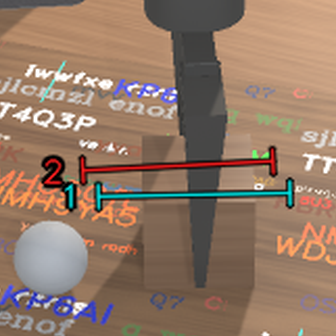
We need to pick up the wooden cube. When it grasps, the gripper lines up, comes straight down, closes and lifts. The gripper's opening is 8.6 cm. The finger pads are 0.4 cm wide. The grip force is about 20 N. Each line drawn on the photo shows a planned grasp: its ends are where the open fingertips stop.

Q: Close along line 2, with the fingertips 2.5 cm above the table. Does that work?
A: No.
